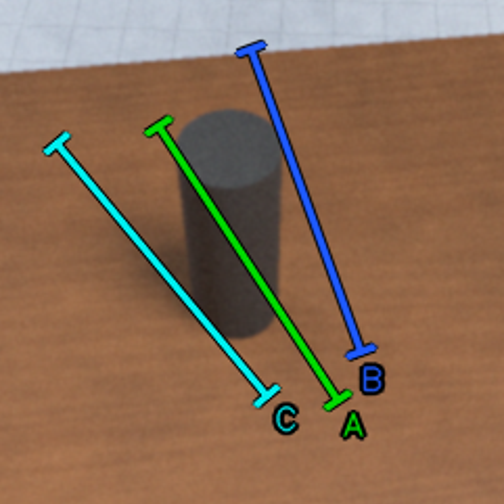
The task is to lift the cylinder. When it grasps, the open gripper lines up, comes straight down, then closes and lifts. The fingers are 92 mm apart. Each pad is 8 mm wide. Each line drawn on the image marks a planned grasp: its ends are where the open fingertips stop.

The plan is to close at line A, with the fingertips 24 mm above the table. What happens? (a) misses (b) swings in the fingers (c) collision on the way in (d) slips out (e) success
e
